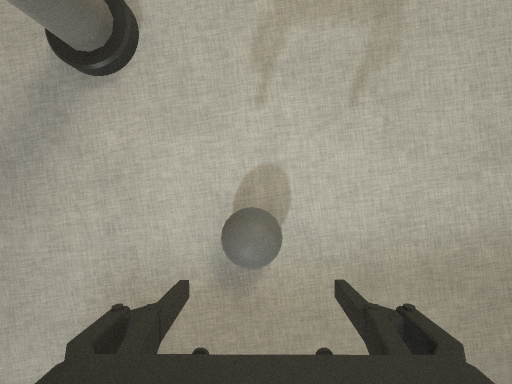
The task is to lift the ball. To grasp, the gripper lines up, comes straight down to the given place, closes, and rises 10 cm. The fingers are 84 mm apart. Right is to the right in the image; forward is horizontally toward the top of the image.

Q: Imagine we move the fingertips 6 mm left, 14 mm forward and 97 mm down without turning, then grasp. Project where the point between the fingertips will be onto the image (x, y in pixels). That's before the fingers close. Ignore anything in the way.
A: (254, 232)

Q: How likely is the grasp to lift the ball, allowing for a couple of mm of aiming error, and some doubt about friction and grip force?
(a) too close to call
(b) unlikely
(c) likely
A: c

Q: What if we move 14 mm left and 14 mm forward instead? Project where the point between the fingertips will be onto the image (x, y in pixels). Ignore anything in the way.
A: (236, 264)

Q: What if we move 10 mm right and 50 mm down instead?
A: (273, 261)

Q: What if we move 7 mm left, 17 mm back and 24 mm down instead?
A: (251, 299)

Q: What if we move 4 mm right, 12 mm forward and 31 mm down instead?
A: (267, 254)

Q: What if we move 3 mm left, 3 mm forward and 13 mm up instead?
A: (256, 293)

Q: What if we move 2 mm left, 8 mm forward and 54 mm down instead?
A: (258, 250)

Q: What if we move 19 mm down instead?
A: (261, 276)

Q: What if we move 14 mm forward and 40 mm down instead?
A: (261, 246)
